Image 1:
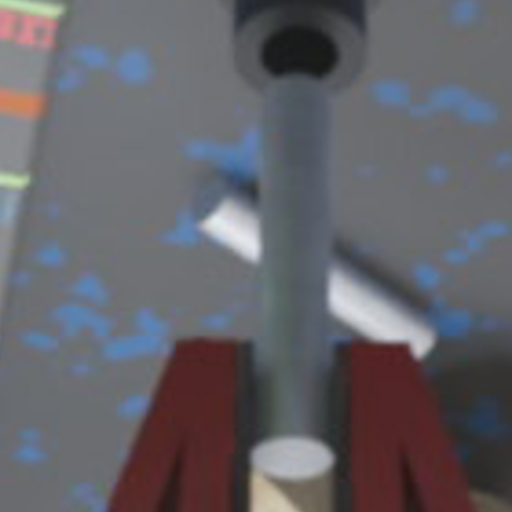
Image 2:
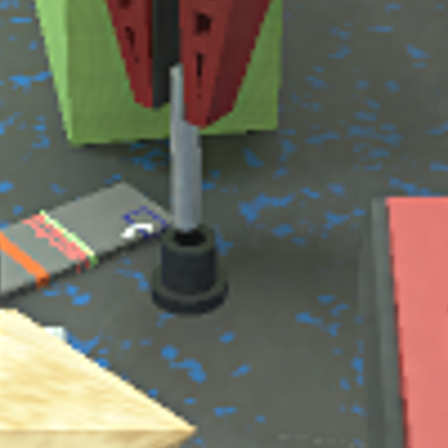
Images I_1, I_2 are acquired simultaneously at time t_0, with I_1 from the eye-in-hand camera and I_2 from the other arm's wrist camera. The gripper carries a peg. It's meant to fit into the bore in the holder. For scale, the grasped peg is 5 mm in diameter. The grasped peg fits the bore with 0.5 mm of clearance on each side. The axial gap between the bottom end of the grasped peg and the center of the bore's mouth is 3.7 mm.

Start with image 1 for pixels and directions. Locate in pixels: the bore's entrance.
(299, 55)
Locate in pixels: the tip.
(296, 98)
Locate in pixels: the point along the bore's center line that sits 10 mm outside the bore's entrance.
(298, 157)
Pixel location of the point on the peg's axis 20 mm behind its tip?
(293, 325)
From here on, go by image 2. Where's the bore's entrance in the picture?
(189, 238)
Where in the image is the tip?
(186, 222)
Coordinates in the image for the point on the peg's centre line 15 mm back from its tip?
(185, 149)
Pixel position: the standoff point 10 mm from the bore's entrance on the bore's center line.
(189, 190)
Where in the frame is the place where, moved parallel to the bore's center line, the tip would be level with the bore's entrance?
(186, 239)
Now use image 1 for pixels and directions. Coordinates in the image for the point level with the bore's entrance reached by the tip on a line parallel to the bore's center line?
(297, 62)
